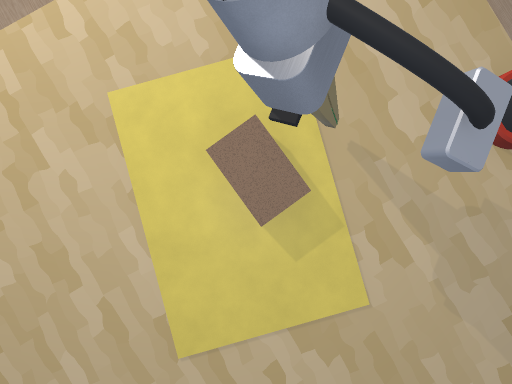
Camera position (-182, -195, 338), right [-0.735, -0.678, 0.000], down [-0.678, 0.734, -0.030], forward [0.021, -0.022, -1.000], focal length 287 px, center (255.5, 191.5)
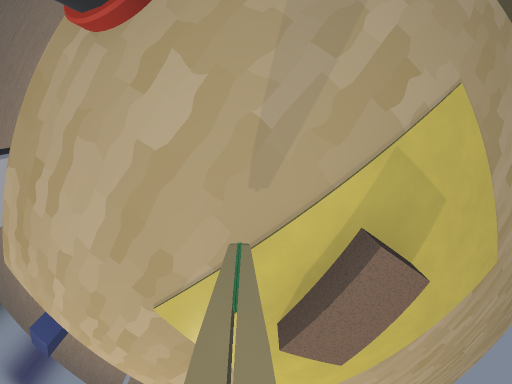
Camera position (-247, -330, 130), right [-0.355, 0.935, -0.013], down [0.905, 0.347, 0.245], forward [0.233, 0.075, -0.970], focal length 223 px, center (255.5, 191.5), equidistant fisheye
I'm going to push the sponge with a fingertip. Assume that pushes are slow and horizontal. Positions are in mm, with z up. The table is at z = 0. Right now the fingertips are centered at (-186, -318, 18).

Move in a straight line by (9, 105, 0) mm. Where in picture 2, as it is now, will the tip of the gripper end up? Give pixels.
(373, 297)

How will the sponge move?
It slides, and turns clockwise by about 25° (seen from above).
